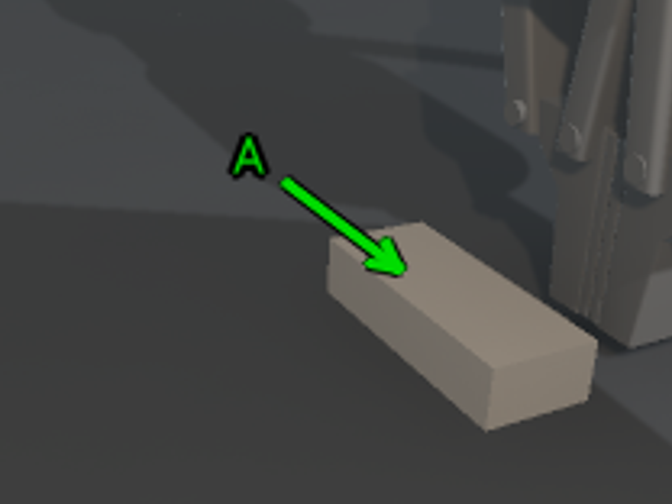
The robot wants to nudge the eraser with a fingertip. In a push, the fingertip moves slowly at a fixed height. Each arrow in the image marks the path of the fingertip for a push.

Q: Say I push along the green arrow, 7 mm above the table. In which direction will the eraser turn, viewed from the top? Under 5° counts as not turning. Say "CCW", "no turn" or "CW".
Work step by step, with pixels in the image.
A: The push goes from (286, 183) to (398, 268).
In the image, it goes mostly right.
The center of mass is at (449, 313). Projected to the push's height, it's at (450, 307).
The push's line passes through the center of mass.
Pushing right, through the center of mass, slides it with almost no turn.
Answer: no turn
